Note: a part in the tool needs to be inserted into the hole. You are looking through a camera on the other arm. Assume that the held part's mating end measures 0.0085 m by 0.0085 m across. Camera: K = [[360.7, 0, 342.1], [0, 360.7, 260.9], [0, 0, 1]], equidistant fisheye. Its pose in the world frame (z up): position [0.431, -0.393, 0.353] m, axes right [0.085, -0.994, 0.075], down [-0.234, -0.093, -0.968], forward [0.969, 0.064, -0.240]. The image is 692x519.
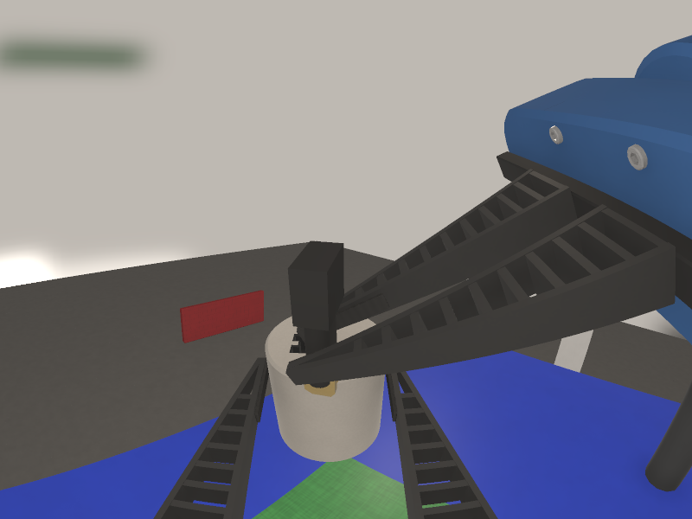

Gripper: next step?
Twist the part 9.9° counterclockwise, as seen from its rear end. Move the part 4.2 mm left and 23.2 mm farther from the camera. Then push it straight in.

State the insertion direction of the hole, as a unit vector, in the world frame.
[0.19, -0.06, -0.98]

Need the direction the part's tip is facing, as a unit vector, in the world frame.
[0.19, -0.06, -0.98]

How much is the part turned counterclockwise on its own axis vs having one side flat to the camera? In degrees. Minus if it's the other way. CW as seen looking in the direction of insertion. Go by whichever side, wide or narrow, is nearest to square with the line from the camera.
-16.8

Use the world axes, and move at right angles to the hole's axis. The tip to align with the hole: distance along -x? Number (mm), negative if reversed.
-21.6

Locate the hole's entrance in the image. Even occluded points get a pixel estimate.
(307, 343)

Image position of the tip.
(324, 388)

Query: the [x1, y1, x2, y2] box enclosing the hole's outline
[291, 334, 322, 352]

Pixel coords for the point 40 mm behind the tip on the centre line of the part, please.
(318, 260)

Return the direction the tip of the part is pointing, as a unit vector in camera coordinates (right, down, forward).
[0.01, 0.91, 0.42]

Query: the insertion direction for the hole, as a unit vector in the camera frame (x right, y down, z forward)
[0.01, 0.91, 0.42]

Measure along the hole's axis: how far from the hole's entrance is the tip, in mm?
1.0 mm

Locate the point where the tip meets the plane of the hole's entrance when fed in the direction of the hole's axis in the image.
(324, 391)

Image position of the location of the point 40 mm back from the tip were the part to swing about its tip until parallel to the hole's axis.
(318, 260)
